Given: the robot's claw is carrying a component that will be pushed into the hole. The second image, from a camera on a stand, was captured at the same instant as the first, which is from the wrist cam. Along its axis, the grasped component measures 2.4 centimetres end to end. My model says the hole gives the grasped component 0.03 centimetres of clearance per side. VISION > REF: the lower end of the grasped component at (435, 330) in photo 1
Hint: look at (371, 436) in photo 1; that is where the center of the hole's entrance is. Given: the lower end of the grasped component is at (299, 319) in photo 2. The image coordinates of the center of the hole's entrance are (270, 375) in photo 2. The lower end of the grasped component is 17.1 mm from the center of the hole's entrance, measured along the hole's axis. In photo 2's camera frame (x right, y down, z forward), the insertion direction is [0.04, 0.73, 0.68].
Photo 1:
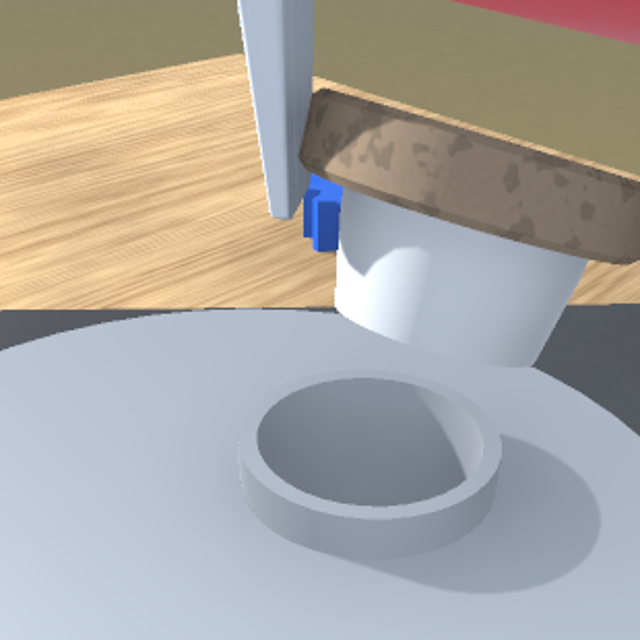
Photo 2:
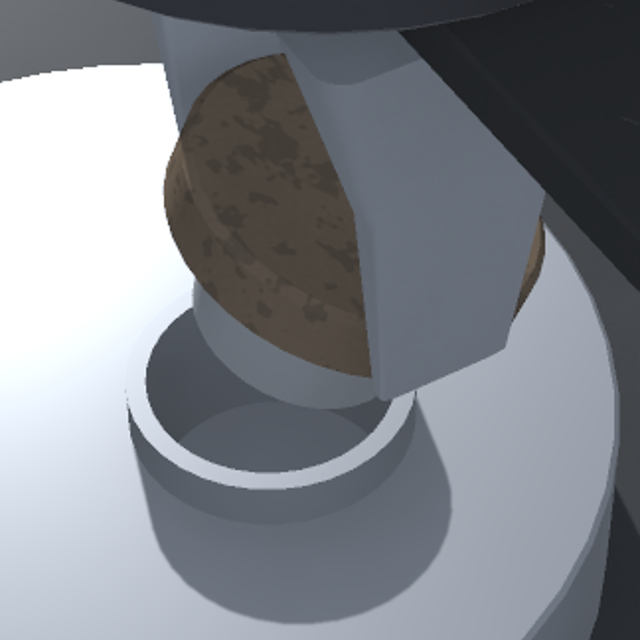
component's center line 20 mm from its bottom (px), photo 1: (481, 172)
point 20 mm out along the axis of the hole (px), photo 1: (377, 305)
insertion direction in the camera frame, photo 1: [-0.07, 0.79, 0.61]
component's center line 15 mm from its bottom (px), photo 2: (342, 235)
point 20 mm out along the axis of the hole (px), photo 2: (266, 263)
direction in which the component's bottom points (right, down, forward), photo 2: [-0.31, 0.69, 0.66]
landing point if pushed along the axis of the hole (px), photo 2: (302, 414)
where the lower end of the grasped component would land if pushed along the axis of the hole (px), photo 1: (425, 441)
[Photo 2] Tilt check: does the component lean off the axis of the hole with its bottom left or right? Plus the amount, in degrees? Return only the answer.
left, 20°
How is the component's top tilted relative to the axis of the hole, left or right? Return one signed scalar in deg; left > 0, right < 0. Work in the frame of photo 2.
-20
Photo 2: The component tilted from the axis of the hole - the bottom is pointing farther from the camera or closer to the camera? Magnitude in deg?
farther, 1°
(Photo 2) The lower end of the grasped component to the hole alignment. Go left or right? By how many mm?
left, 3.7 mm
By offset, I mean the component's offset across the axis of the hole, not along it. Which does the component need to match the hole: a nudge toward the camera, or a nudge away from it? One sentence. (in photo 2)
It needs a nudge away from the camera.
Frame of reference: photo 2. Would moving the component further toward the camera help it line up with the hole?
No
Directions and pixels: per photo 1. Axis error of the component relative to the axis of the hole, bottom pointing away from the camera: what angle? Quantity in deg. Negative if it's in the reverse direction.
-17
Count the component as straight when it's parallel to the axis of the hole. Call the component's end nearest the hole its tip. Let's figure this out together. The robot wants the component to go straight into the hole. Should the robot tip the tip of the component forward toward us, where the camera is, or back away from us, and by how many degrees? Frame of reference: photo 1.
Back away from us, 17 degrees.
